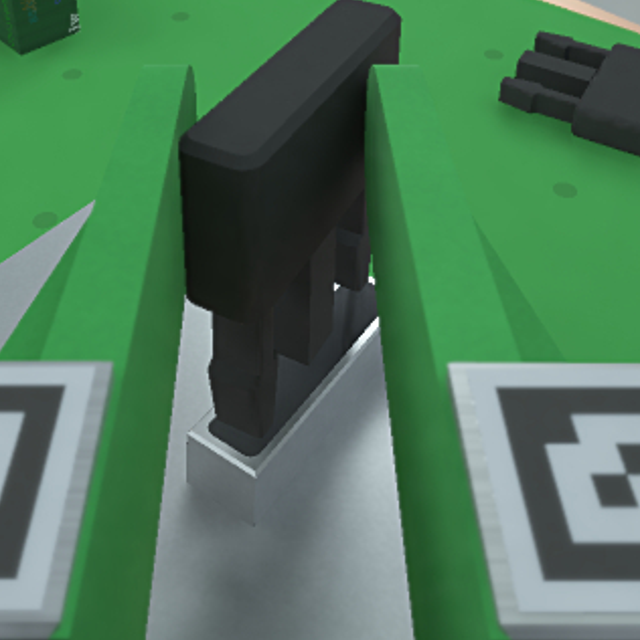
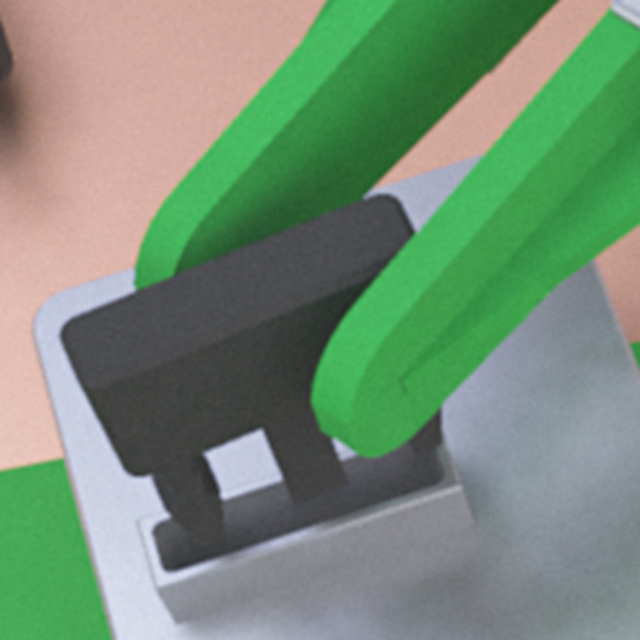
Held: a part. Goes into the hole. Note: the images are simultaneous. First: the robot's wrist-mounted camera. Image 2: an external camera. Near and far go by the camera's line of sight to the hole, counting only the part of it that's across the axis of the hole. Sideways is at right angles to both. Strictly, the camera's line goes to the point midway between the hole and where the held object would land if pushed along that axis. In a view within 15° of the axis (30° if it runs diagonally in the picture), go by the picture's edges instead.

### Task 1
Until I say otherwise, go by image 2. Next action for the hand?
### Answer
Twist the part 6 degrees clockwise, as seen from its rear end. Move the part 2.9 mm to the left. Then slide it straight in.
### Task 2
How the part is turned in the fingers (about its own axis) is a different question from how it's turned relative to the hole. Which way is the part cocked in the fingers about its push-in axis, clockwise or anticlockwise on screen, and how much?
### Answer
clockwise, 28°
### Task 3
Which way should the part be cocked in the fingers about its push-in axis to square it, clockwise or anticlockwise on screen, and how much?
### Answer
anticlockwise, 28°
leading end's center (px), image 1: (298, 342)
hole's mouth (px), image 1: (308, 356)
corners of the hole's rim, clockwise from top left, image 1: (351, 273), (396, 294), (253, 461), (202, 429)
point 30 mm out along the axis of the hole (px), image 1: (322, 170)
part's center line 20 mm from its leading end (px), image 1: (300, 218)
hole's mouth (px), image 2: (298, 502)
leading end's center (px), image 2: (312, 474)
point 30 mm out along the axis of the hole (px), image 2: (235, 368)
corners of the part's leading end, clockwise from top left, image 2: (180, 504), (422, 402), (443, 445), (199, 548)
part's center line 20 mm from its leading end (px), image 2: (279, 387)
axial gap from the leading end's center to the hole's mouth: 4.8 mm
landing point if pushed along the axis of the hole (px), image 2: (321, 494)
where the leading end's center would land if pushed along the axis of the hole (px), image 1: (296, 369)
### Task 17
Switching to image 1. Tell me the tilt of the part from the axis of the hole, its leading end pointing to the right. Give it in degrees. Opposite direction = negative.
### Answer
2
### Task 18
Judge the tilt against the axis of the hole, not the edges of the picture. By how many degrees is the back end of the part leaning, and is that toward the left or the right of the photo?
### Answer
2°, toward the left.
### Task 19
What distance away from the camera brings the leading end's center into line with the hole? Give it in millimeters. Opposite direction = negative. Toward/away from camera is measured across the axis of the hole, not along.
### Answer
2.5
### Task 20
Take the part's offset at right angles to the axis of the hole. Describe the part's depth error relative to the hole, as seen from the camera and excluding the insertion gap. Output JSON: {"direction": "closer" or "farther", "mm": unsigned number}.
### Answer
{"direction": "closer", "mm": 2.5}
